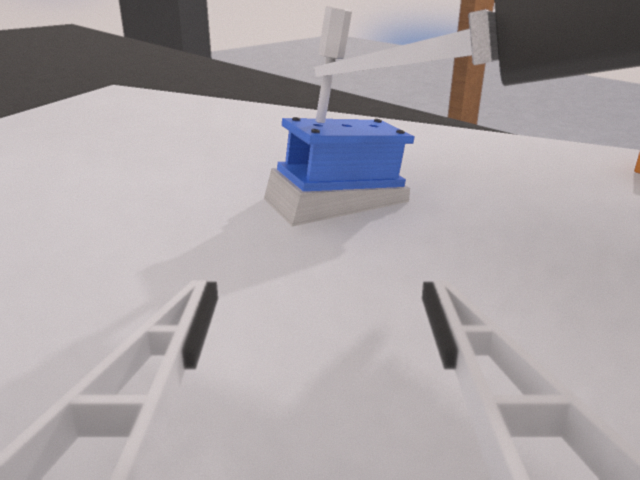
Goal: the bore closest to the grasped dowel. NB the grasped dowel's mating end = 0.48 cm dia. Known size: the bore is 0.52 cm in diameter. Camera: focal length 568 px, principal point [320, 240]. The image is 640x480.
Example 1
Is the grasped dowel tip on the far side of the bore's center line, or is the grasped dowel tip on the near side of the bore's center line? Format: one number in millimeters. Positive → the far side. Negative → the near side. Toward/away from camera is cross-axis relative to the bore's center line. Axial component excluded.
-0.2

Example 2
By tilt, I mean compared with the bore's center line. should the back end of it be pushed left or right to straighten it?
left

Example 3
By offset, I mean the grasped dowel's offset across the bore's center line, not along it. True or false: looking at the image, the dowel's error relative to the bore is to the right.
True

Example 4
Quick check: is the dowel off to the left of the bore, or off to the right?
It's off to the right.
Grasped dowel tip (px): [320, 122]
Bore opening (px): [317, 125]
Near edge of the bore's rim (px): [317, 126]
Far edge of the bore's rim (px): [318, 124]
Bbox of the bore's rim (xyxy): [312, 123, 323, 126]
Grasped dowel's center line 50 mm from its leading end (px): [337, 17]
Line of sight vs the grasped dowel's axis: 78.1 degrees
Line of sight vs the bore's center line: 77.0 degrees
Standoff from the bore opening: 1.5 mm
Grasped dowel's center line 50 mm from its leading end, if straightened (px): [334, 16]
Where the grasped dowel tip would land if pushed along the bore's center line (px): [319, 125]
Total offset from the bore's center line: 0.9 mm
